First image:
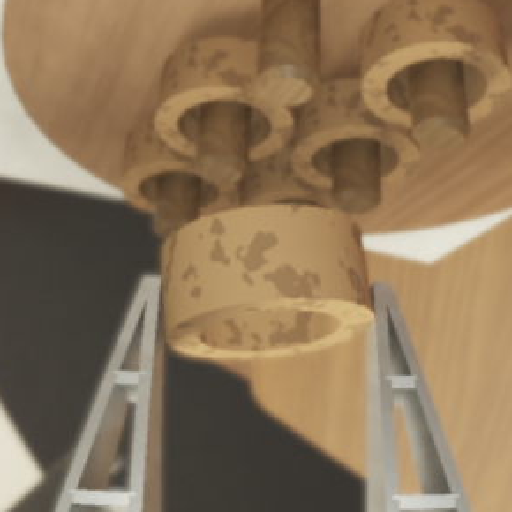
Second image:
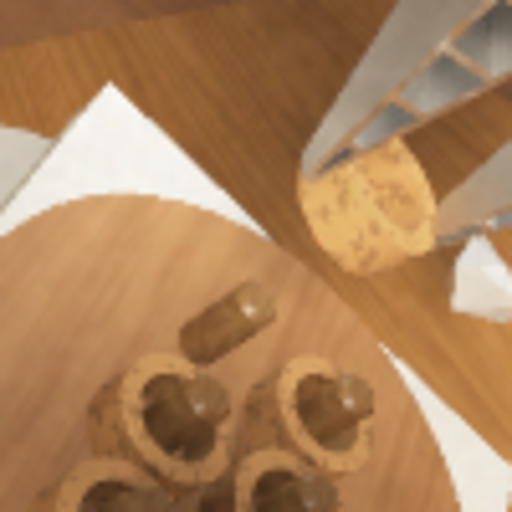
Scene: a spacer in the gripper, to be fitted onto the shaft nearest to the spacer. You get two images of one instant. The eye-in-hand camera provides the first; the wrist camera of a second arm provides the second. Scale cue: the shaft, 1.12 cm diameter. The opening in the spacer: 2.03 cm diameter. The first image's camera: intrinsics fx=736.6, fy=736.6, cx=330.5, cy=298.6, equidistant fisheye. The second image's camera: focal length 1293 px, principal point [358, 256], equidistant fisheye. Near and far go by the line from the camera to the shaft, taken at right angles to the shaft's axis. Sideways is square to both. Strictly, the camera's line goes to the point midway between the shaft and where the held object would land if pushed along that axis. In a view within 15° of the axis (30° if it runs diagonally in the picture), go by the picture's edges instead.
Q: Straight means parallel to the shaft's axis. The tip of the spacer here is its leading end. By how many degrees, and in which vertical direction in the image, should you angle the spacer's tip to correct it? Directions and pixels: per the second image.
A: 6° down
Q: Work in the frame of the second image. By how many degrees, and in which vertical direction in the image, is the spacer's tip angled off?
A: 6° up
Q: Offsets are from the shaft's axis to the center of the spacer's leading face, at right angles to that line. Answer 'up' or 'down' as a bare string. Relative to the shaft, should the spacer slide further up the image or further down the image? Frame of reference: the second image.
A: down
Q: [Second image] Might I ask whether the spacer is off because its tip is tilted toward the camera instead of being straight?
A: Yes
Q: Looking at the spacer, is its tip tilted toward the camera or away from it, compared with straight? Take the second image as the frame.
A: toward
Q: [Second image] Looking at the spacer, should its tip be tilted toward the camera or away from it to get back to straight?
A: away
